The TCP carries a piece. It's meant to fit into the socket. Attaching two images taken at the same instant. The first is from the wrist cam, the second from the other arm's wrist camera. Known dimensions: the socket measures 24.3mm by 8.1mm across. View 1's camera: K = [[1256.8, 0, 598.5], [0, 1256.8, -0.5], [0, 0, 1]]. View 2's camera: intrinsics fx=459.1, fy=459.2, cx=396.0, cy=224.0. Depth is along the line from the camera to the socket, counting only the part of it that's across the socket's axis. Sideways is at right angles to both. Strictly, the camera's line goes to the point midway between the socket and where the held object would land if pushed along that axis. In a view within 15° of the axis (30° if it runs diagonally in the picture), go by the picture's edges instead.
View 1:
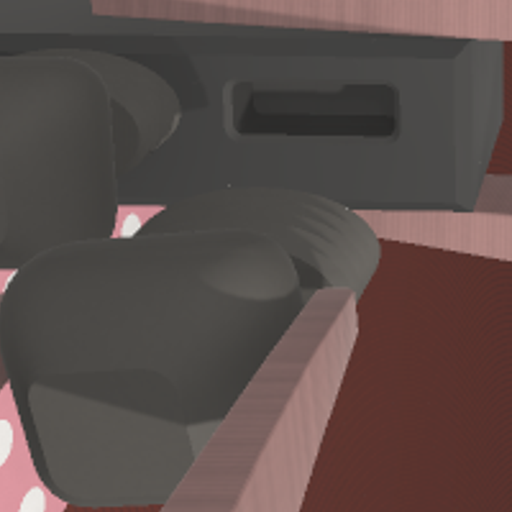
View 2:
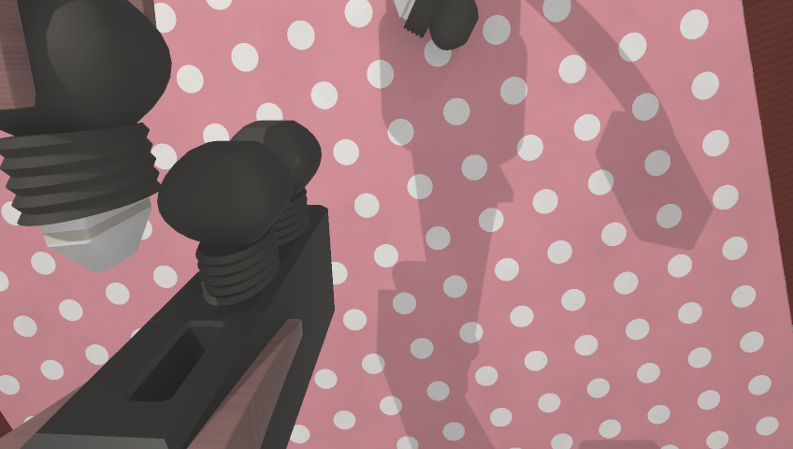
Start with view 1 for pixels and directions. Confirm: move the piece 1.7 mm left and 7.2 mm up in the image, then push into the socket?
Not yet. Tilt the piece's rear end 5 degrees right and 4 degrees up in the image, pivoting on its leading end. Turn it 8 degrees clockwise, as seen from its rear end. Then make that move, and push it straight in.
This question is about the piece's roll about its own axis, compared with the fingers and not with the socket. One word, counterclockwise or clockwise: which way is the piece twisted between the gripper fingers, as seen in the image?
counterclockwise
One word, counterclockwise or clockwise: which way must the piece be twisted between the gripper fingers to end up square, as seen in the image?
clockwise
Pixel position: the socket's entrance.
(311, 111)
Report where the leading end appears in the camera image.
(284, 214)
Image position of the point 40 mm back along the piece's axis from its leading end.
(149, 387)
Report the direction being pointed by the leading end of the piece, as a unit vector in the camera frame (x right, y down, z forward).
[0.10, -0.28, 0.95]
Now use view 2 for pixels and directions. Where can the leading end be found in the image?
(115, 260)
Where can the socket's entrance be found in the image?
(179, 355)
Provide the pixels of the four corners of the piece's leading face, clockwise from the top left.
(90, 272), (121, 251), (138, 250), (109, 270)
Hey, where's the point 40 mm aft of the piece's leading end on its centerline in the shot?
(53, 31)
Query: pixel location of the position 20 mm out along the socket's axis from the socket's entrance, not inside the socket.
(160, 269)
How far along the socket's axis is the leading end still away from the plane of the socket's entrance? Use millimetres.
22.7 mm
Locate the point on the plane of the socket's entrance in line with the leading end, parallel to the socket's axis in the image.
(141, 359)
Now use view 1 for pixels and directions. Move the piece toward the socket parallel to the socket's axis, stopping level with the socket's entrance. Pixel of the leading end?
(325, 158)
